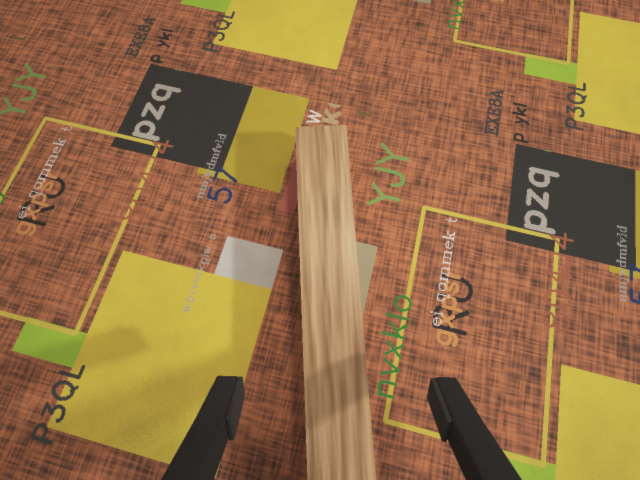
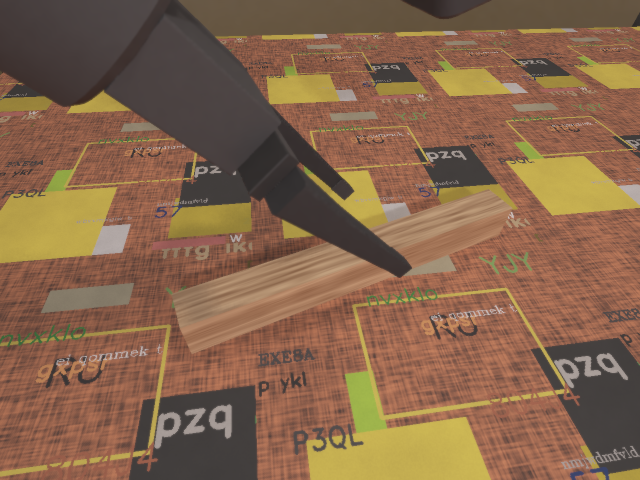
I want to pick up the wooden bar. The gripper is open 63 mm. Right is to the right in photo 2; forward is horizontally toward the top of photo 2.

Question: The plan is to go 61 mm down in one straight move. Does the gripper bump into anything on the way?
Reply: Yes.
